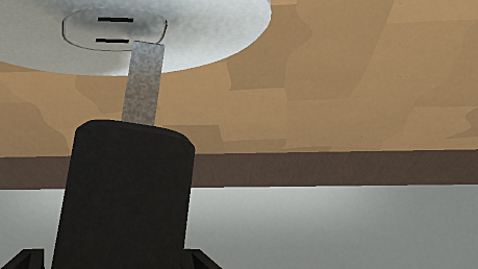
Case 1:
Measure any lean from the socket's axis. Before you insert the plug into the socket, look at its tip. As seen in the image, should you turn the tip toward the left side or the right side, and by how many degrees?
The left side, 8 degrees
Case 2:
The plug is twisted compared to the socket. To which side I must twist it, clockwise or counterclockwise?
Clockwise
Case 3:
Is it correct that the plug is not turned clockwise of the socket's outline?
Yes
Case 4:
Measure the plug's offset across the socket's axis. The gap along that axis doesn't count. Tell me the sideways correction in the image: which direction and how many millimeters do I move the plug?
Left, 7.0 mm
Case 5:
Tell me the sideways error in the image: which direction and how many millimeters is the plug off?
Right, 7.0 mm
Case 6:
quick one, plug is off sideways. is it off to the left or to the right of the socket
to the right
